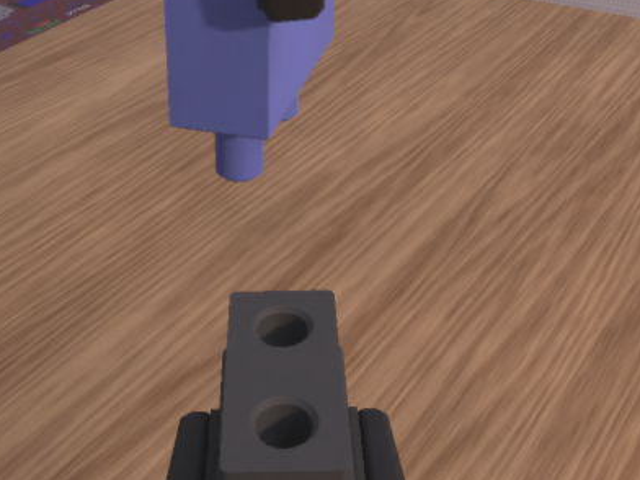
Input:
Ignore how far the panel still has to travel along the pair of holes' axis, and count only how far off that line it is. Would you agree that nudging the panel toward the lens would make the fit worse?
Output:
No
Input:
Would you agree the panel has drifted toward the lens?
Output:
No
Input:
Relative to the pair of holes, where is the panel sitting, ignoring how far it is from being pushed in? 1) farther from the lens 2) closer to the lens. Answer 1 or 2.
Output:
1
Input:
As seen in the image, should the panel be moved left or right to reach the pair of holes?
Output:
Right
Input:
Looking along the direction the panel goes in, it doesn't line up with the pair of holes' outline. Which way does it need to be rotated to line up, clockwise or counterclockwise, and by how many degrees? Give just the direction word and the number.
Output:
counterclockwise 16
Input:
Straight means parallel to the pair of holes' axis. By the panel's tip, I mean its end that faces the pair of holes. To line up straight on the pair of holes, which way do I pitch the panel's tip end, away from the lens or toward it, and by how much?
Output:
Away from the lens, 2°
